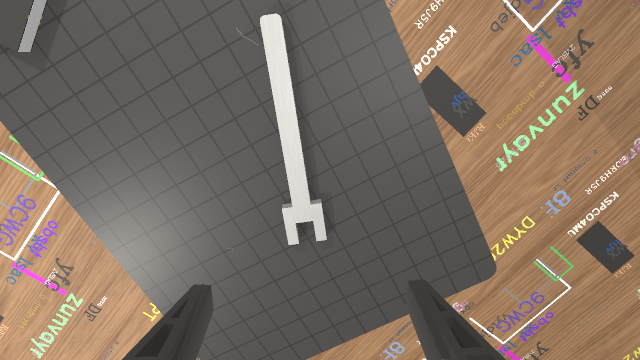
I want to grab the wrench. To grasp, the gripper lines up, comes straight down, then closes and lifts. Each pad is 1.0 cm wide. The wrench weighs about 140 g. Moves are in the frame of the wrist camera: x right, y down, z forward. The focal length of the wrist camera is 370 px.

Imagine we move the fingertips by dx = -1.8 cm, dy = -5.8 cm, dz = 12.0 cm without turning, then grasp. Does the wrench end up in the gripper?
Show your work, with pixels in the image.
Open fingertips: (238, 151) and (336, 150)
Their height above the table: 1.3 cm
Way in: clear.
Between the pads: nothing. They close 0.6 cm short of it.
Answer: No.

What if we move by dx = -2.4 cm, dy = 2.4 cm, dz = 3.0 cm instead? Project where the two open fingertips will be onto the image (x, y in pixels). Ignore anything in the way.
(177, 332) and (333, 328)
